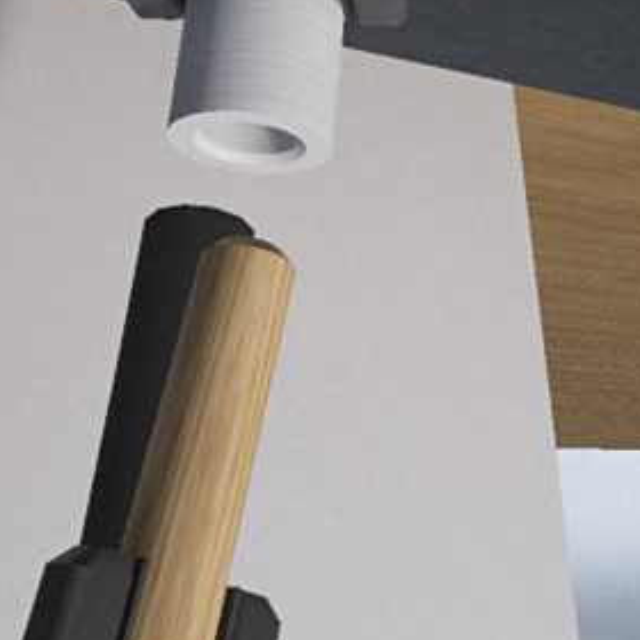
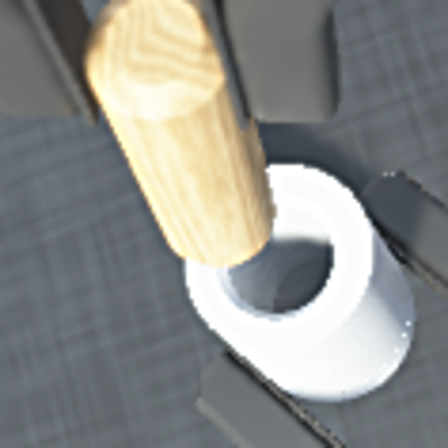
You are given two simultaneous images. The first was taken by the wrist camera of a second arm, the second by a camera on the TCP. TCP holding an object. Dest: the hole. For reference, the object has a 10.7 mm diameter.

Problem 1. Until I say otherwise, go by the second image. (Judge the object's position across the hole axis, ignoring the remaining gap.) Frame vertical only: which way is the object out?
Toward the top
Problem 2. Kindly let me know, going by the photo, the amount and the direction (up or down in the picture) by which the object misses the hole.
Up, 0.7 mm
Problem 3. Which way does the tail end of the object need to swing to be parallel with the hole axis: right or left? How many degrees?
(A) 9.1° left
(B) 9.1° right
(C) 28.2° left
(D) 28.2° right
A
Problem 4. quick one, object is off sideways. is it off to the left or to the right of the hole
to the left
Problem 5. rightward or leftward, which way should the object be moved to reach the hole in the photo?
rightward
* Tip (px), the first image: (253, 249)
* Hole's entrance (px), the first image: (249, 144)
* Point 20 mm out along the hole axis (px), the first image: (229, 317)
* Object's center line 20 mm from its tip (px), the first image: (208, 427)
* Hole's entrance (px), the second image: (278, 257)
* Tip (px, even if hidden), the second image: (221, 217)
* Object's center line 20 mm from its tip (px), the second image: (194, 146)
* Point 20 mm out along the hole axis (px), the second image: (224, 195)
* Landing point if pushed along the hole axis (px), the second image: (252, 251)
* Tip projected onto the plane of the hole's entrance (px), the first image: (263, 152)
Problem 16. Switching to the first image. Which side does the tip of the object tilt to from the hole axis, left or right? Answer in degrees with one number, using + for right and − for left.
7.1
